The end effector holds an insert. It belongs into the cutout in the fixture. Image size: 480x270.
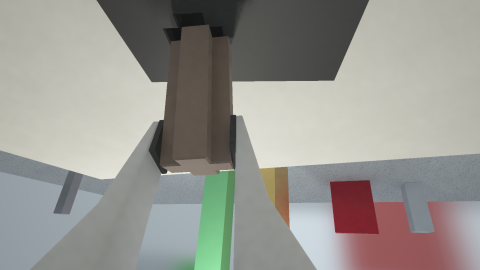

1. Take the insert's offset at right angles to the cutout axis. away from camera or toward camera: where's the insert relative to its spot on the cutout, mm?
toward camera, 1.2 mm

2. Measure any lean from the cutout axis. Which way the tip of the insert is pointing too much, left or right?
It points too much to the left.

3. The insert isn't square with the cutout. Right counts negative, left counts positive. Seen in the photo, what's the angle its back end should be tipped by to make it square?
6°

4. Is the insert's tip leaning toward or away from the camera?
It's leaning toward the camera.

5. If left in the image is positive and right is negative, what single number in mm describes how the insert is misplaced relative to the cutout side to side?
-3.9 mm

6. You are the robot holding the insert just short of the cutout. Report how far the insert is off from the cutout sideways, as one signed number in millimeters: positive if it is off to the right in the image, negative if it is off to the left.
+3.9 mm
